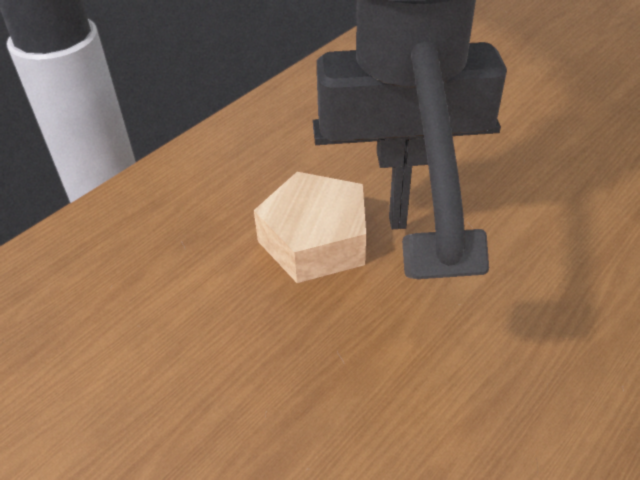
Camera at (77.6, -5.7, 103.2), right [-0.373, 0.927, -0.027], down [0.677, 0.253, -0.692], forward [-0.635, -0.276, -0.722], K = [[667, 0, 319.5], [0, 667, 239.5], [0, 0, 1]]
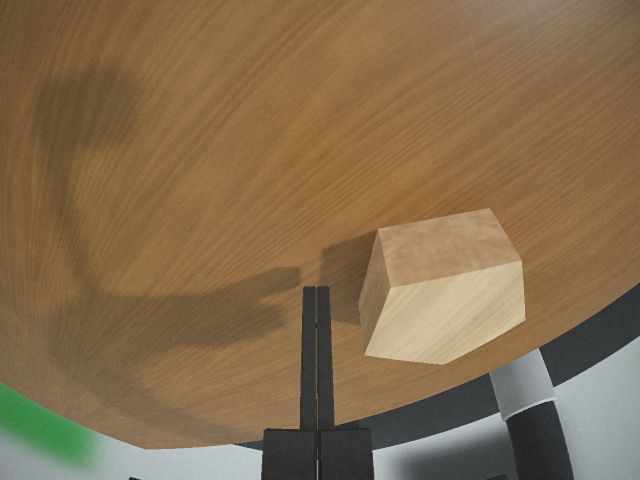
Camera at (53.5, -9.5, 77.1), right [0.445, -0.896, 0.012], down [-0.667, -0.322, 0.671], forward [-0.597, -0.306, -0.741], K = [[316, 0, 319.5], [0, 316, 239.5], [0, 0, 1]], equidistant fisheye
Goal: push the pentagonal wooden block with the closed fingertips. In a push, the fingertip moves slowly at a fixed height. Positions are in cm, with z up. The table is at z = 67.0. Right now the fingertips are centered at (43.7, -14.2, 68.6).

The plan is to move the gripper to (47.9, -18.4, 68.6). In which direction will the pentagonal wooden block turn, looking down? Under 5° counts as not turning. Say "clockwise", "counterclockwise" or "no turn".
clockwise

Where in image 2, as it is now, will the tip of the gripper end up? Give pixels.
(450, 261)

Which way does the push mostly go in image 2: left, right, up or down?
right

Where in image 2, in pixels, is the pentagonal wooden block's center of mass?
(443, 296)
